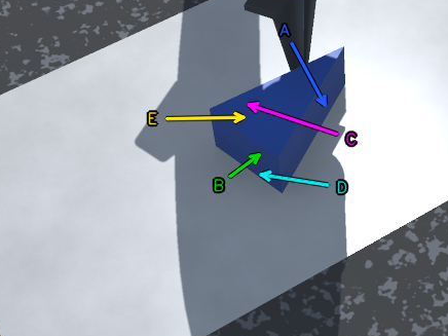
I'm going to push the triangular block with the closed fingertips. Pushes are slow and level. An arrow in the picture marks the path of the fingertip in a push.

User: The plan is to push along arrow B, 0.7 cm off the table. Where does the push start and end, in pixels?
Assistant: From (230, 176) to (259, 154)

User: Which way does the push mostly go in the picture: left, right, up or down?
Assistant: right

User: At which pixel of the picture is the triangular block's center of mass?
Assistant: (280, 121)

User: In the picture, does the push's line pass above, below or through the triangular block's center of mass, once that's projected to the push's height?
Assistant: Through it

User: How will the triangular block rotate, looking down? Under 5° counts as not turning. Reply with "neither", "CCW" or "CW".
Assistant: neither
